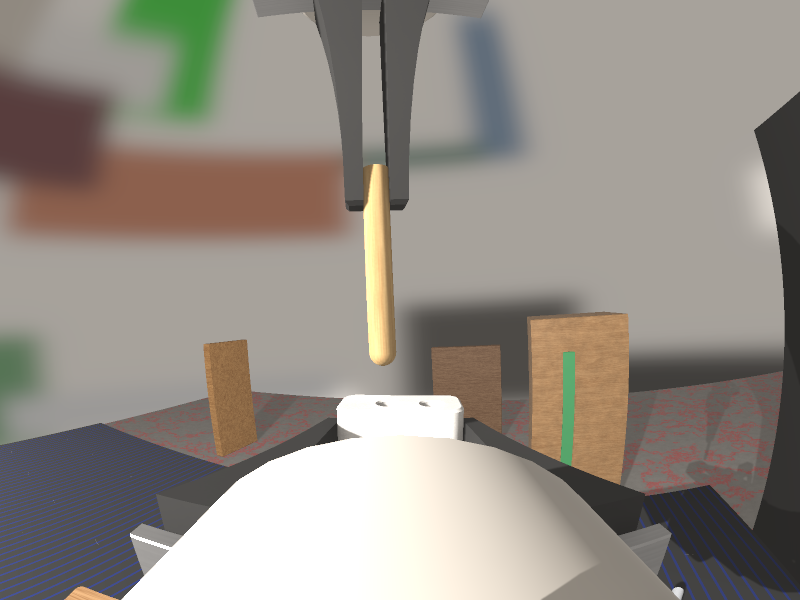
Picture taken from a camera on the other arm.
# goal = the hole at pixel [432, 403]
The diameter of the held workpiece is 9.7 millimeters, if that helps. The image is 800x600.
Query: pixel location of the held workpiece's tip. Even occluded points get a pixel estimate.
[383, 365]

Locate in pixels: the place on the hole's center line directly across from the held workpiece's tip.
[432, 355]

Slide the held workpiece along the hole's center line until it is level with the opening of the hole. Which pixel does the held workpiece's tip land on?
[383, 421]

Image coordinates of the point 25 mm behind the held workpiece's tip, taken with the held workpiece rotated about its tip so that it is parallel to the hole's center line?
[383, 296]

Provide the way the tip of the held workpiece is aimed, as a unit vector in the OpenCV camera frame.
[0.04, 1.00, -0.01]

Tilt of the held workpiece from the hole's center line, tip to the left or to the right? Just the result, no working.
Right

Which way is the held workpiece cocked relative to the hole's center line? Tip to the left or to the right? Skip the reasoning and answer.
Right

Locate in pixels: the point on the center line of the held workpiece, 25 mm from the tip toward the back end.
[380, 296]

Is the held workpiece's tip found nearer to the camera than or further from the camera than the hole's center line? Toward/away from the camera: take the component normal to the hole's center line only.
Nearer

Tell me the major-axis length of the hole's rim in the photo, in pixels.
23

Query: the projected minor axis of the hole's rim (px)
6
